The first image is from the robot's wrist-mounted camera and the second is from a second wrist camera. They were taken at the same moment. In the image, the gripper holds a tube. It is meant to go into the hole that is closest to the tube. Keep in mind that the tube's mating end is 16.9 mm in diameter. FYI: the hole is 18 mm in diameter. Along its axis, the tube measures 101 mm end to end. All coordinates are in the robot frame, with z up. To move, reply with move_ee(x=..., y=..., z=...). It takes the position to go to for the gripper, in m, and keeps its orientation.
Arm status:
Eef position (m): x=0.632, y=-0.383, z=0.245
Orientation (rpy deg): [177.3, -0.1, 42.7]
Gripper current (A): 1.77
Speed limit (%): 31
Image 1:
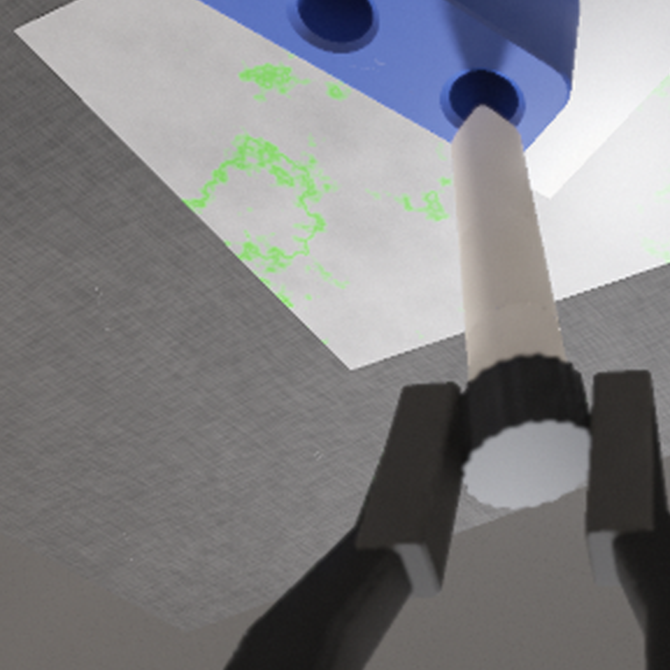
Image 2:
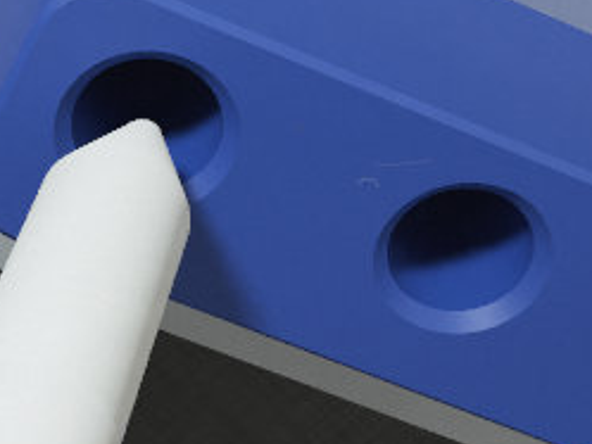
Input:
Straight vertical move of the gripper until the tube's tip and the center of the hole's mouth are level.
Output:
move_ee(x=0.632, y=-0.383, z=0.243)
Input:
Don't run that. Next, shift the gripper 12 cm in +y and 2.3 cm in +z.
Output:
move_ee(x=0.632, y=-0.263, z=0.268)
